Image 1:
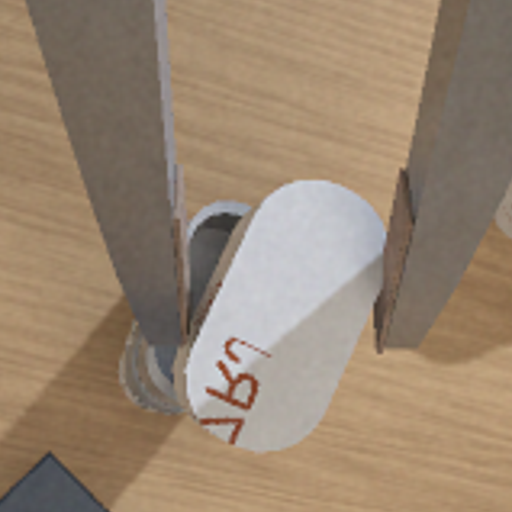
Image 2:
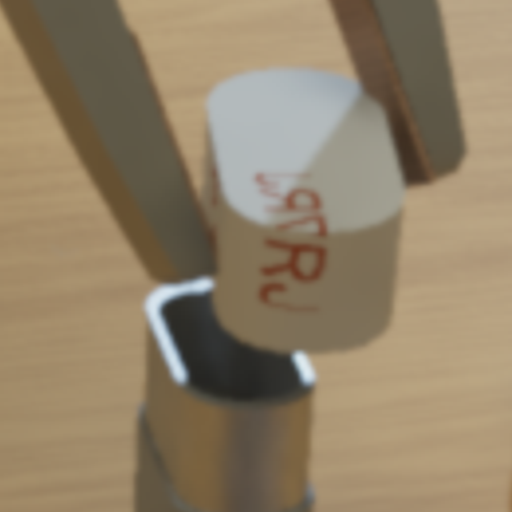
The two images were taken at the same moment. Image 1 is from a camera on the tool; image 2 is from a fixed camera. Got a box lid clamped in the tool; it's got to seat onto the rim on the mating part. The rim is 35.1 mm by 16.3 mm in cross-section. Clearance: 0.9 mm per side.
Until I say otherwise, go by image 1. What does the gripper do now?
Tilt the box lid's back end 5° up in the image, pivoting on its leading end. Roll it 6° counterclockwise, as seen from its back end. Shift the box lid 6.4 mm left and 3.6 mm up in the image. Then guide it straight on.
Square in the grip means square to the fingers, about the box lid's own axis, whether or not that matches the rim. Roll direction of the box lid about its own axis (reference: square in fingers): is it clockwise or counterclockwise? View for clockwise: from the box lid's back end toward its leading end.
clockwise
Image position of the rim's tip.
[214, 301]
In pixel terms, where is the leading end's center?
[266, 317]
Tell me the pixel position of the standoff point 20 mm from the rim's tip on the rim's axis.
[239, 285]
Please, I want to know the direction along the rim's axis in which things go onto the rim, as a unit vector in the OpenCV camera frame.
[-0.23, 0.09, 0.97]
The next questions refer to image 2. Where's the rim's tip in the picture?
[229, 342]
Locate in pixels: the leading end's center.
[294, 268]
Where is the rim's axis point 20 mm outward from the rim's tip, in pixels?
[236, 193]
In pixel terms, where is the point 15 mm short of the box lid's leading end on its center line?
[303, 159]
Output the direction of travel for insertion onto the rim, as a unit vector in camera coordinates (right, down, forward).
[0.03, 0.85, 0.52]
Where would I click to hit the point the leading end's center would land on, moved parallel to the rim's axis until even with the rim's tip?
[289, 344]
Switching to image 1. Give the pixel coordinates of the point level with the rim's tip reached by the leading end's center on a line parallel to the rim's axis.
[251, 324]
